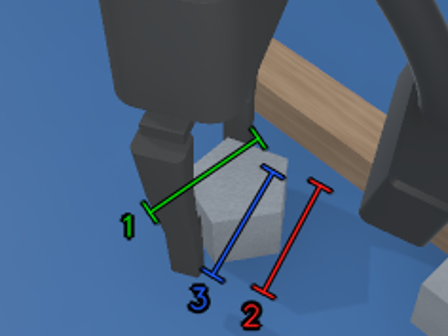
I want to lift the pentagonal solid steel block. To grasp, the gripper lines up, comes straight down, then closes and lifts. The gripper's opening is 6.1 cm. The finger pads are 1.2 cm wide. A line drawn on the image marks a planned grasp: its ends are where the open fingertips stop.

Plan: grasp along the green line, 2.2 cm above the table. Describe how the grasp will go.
It's held firmly, and lifts cleanly.
